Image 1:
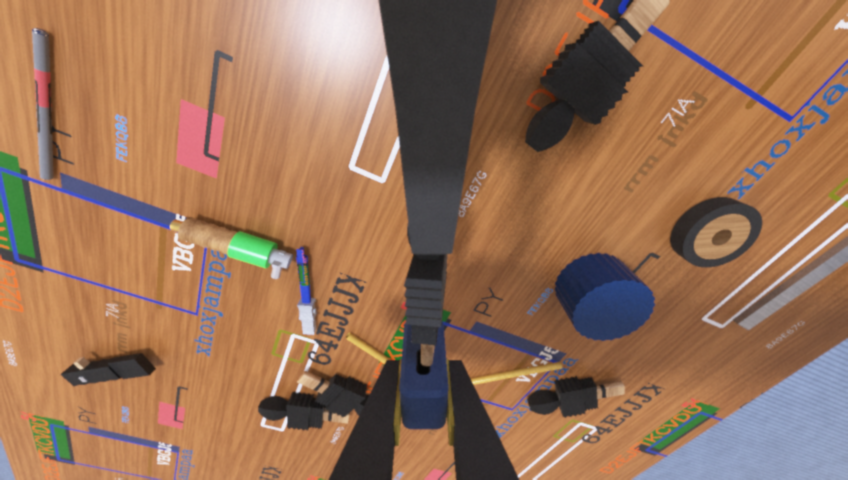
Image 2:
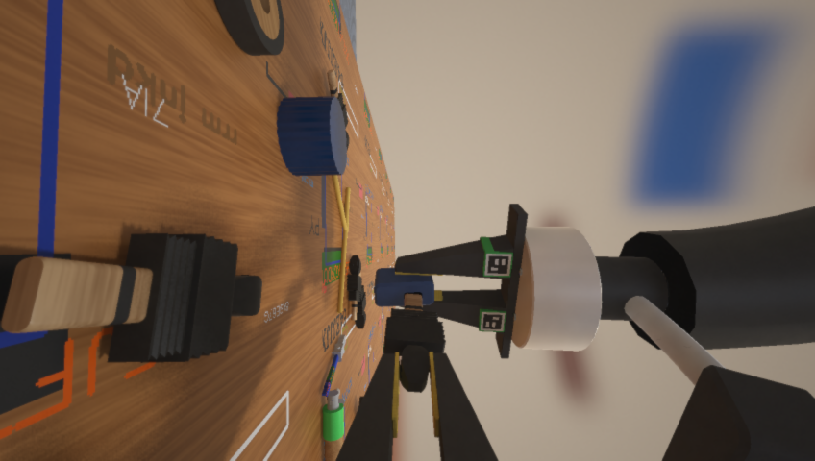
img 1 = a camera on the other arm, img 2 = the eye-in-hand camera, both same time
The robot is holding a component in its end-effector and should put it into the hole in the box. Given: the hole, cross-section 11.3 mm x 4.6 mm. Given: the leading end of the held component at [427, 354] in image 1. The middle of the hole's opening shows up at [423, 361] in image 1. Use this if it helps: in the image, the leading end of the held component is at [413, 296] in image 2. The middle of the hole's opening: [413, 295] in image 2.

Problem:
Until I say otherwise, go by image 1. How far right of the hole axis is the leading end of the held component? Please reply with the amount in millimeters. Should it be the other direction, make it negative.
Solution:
2
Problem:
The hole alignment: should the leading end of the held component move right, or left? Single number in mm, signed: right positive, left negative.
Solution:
-2
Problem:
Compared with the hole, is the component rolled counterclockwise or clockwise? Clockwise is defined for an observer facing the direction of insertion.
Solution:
Clockwise
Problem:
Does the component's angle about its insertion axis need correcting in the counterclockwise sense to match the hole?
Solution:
Yes.
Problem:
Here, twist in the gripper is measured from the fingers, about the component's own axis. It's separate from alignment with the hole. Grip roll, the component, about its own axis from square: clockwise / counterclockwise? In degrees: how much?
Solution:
Clockwise, 7°
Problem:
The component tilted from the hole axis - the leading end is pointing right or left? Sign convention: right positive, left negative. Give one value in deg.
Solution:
0
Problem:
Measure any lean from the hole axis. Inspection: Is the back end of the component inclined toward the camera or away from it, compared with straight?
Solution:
The back end is inclined 3° away from the camera.
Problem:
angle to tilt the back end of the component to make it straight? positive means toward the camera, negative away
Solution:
+3°
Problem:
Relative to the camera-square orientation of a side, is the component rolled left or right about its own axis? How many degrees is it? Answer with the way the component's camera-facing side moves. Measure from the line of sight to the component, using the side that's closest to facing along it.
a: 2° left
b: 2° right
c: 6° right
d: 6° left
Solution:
d
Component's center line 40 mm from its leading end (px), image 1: [428, 268]
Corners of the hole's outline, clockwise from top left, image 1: [417, 349], [428, 349], [429, 373], [417, 373]
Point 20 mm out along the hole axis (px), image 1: [423, 324]
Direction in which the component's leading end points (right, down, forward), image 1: [0.00, 0.89, 0.46]
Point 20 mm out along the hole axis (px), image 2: [414, 315]
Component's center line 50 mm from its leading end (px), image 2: [414, 357]
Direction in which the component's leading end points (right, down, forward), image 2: [0.01, -0.37, 0.93]
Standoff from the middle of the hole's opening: 4 mm
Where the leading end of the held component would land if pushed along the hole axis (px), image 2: [412, 293]
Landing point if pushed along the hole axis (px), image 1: [427, 361]
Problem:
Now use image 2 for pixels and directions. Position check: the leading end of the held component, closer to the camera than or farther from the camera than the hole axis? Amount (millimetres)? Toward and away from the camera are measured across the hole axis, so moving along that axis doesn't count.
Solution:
Closer, 2 mm
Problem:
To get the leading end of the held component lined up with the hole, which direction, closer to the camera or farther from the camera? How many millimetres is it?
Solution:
Farther, 2 mm
